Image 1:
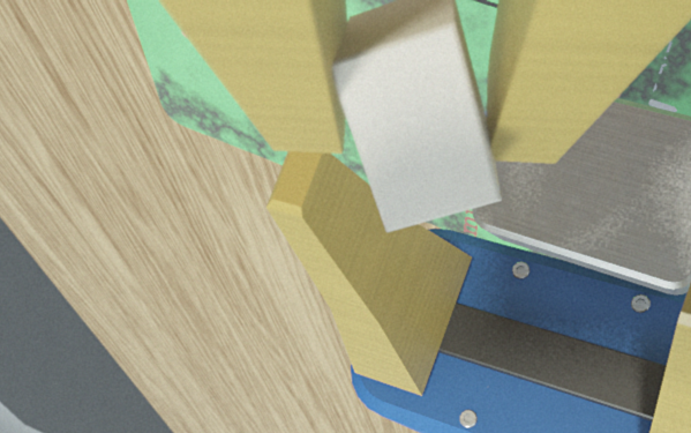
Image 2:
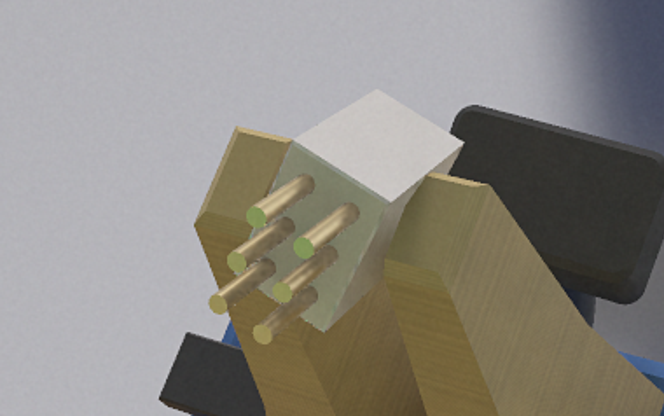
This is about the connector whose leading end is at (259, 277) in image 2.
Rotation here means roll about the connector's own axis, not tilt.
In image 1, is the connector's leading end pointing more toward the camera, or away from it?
Away

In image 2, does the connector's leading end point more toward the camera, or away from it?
Toward

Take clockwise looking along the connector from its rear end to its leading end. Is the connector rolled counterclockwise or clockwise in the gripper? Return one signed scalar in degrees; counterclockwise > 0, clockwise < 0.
20
